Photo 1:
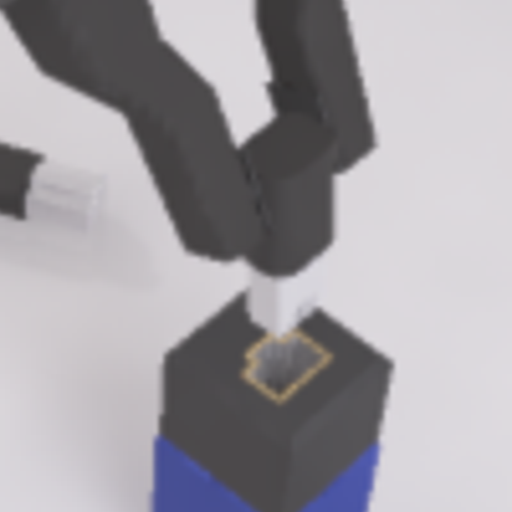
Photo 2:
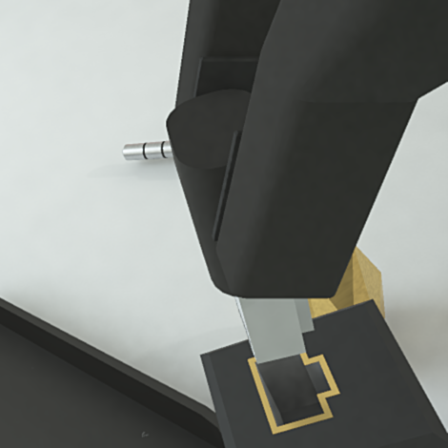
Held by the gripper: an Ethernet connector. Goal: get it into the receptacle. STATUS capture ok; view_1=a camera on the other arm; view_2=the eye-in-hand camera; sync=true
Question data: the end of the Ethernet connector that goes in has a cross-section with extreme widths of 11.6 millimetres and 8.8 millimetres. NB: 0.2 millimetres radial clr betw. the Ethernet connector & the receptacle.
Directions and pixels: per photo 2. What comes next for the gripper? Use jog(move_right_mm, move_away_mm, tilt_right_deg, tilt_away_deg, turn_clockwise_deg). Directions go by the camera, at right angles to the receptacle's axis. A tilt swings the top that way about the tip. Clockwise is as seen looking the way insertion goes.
jog(-1.2, 0.0, -7, 0, 0)
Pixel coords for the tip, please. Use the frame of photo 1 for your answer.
(288, 309)
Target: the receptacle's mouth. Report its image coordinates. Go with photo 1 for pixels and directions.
(286, 365)
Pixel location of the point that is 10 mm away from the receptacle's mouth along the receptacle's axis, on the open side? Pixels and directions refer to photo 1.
(291, 329)
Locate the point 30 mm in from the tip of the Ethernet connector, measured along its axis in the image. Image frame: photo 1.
(286, 177)
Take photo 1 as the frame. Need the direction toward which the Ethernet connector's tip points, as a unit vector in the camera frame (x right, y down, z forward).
[0.02, 0.66, 0.75]
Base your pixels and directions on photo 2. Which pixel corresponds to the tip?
(269, 327)
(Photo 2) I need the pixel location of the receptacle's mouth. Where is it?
(287, 386)
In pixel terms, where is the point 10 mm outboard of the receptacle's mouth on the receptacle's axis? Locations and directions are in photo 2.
(269, 347)
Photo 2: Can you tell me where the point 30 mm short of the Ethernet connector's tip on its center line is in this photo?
(228, 169)
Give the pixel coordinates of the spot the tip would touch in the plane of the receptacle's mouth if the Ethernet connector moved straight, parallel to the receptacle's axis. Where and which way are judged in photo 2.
(295, 384)
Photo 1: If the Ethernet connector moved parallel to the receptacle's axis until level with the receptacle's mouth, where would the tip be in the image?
(281, 361)
